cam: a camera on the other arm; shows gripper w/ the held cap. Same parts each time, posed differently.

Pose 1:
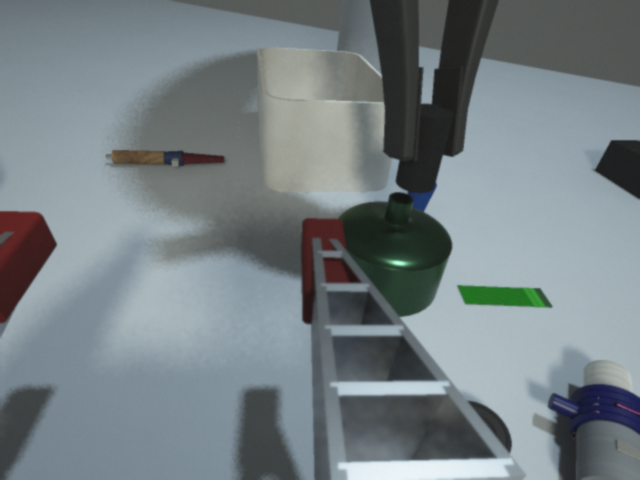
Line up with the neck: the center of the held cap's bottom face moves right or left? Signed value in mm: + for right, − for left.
-4.2

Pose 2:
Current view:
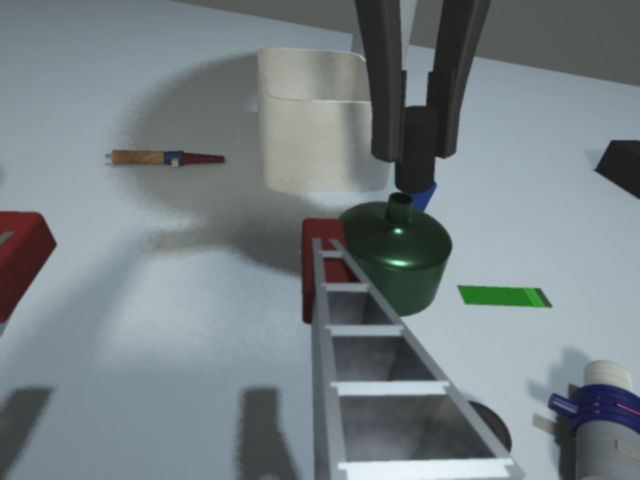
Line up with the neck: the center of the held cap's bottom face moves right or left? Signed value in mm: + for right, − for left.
-3.9
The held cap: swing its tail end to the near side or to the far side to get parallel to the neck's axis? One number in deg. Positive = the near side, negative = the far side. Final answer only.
-8

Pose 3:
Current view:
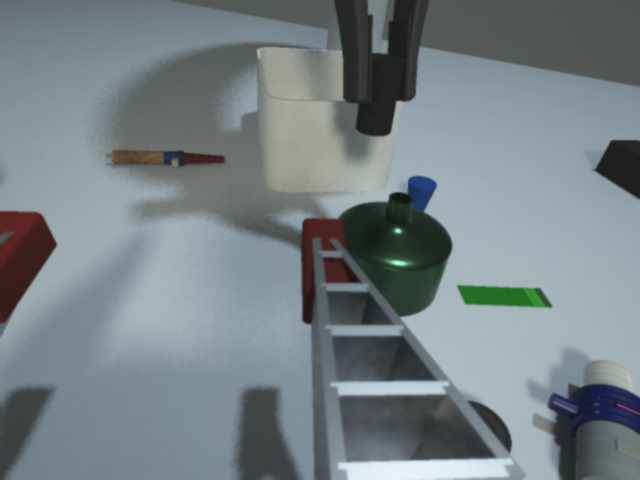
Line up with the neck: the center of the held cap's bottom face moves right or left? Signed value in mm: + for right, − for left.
18.7
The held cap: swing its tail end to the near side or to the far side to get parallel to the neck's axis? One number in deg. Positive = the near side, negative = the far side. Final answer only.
0

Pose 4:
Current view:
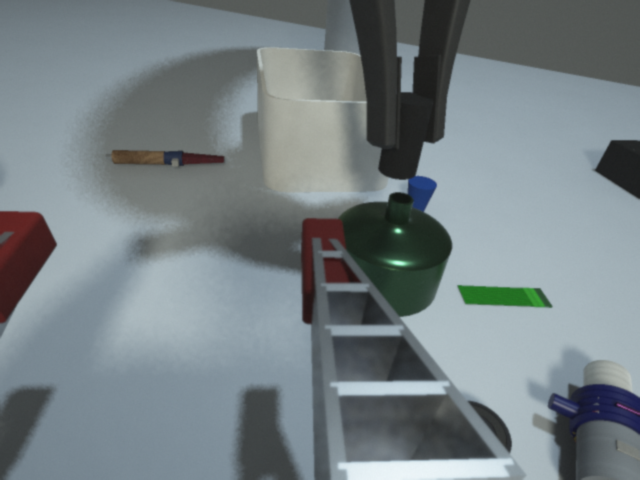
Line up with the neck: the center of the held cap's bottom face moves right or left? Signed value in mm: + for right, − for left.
4.5
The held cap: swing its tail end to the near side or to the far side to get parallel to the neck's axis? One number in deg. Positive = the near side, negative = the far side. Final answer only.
-1

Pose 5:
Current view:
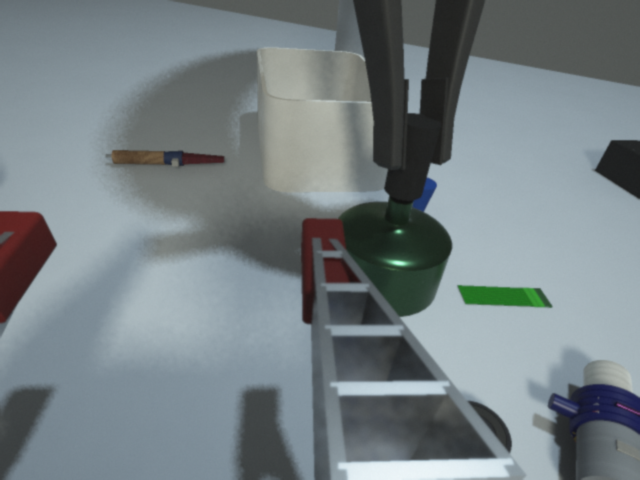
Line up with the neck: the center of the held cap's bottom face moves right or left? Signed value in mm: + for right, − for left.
0.0
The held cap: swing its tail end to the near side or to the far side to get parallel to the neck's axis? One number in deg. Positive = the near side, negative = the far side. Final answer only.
0

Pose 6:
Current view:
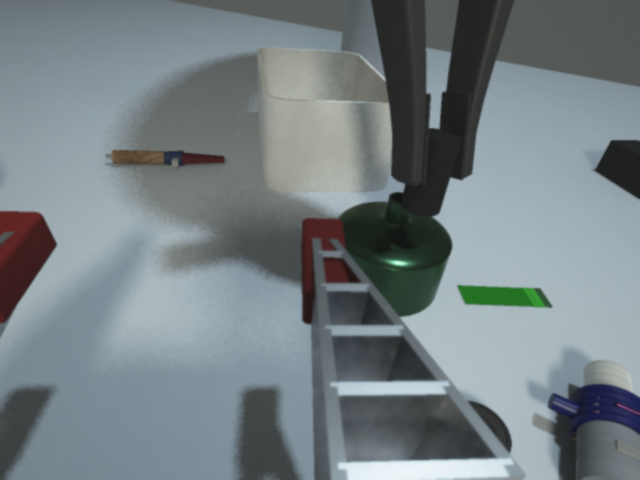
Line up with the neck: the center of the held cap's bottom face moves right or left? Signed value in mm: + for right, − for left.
-8.8
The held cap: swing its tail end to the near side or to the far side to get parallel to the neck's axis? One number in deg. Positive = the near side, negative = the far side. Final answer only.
6
